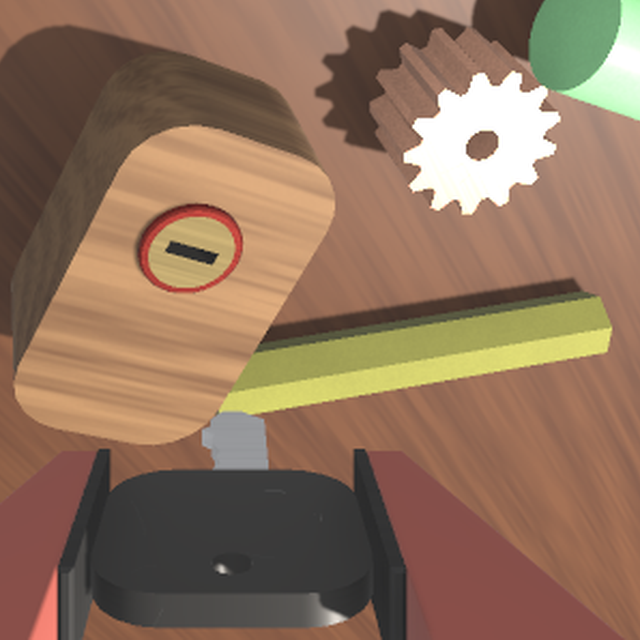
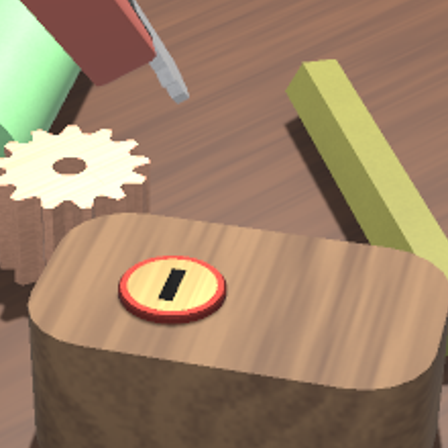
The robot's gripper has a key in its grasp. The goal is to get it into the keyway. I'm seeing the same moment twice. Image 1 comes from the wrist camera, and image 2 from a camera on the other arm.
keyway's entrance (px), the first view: [191, 252]
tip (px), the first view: [231, 419]
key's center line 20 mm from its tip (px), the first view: [231, 481]
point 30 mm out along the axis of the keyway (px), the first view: [229, 384]
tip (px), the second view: [182, 95]
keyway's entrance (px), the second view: [172, 284]
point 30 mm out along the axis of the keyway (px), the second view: [171, 122]
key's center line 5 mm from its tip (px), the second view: [168, 74]
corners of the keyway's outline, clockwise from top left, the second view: [172, 268], [186, 270], [172, 301], [157, 299]
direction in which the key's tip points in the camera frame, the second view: [0.45, 0.52, 0.72]
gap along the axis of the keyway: 0.0348 m
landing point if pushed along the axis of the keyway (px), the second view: [182, 286]
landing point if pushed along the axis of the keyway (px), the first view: [187, 260]
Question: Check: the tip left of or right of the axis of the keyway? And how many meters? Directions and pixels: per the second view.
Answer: 0.0016 m right
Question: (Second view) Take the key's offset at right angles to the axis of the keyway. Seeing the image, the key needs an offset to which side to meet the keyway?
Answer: The left
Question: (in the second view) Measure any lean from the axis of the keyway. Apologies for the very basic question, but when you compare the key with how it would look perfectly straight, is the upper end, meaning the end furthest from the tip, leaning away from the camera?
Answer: No
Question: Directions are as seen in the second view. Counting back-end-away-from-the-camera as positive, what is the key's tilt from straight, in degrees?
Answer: -18 degrees
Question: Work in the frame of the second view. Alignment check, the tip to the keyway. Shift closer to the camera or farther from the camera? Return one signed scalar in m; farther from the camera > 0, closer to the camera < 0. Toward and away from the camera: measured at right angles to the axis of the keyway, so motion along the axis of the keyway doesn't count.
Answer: 0.0004
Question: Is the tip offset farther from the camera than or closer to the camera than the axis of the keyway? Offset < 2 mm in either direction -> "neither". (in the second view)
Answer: neither
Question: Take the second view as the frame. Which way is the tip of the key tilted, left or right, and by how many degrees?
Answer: Right, 24 degrees
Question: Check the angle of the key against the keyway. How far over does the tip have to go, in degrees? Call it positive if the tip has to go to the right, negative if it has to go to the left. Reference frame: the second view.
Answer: -24°
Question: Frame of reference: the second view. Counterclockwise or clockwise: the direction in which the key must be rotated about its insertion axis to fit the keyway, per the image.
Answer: clockwise
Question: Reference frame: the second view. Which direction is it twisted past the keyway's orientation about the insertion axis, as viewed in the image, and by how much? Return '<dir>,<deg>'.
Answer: counterclockwise,24
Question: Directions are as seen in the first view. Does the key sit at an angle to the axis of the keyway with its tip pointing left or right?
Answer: right
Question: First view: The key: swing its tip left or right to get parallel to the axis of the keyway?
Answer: left
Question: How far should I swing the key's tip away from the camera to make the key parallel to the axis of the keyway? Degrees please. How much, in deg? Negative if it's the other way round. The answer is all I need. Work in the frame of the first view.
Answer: -29
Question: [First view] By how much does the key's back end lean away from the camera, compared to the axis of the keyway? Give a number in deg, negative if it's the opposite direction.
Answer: -29
